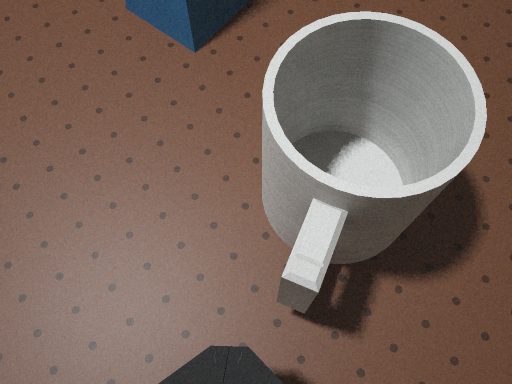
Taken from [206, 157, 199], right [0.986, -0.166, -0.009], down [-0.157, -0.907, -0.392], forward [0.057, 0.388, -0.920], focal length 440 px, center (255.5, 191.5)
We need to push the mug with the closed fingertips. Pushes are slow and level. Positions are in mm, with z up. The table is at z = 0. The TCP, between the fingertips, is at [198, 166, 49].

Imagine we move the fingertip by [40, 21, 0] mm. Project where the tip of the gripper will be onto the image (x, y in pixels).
[335, 270]

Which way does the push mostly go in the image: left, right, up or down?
right

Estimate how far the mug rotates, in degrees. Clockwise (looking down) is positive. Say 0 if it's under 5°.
-12

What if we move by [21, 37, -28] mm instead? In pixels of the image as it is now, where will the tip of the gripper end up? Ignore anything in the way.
[272, 255]

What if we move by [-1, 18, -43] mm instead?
[227, 314]

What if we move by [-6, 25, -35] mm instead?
[212, 296]

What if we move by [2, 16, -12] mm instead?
[232, 309]

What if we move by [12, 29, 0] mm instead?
[250, 260]

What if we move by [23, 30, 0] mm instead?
[281, 251]

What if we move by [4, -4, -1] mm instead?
[243, 365]

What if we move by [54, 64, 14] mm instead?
[351, 136]
